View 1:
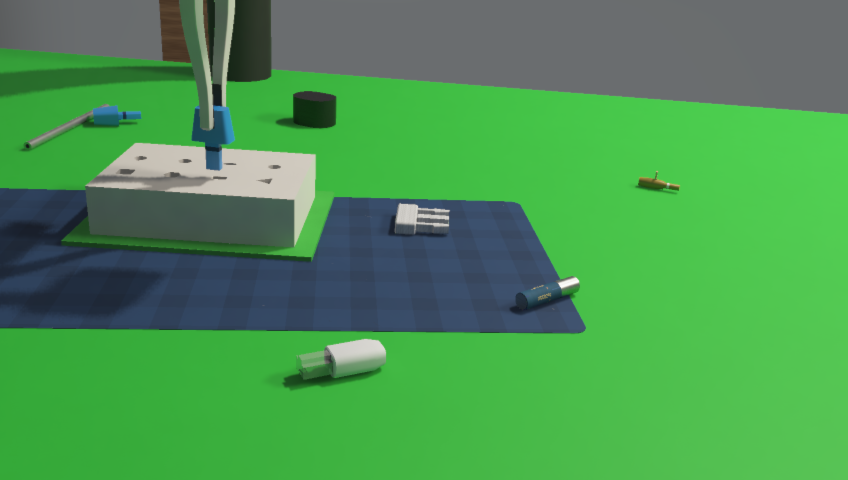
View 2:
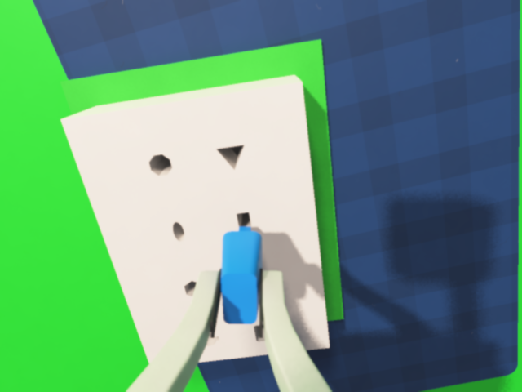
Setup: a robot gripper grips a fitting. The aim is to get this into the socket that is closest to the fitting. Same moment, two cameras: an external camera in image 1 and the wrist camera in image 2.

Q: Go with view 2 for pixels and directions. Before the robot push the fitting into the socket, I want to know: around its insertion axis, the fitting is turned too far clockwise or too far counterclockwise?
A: Too far clockwise

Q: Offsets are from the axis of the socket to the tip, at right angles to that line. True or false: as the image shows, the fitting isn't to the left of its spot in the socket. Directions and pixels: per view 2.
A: True

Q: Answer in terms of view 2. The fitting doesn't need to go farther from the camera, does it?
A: No, it doesn't.
